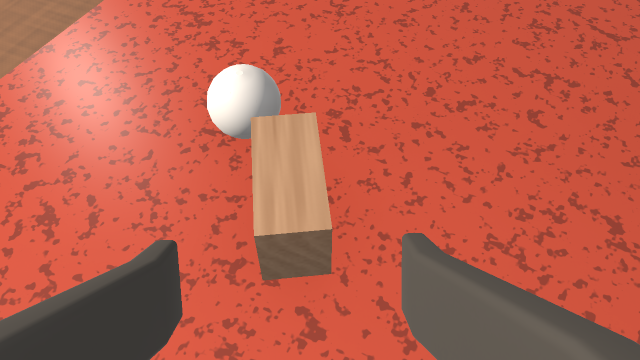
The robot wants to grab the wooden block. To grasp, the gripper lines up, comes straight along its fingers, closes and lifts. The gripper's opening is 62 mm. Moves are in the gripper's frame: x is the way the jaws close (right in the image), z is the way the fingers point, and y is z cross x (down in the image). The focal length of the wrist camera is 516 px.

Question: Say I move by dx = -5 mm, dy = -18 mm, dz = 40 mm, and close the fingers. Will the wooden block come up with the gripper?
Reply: Yes.

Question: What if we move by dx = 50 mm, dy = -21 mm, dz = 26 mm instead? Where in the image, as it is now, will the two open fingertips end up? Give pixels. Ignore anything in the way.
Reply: (349, 184) and (541, 179)

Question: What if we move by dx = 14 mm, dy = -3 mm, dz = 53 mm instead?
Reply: (249, 216) and (412, 212)
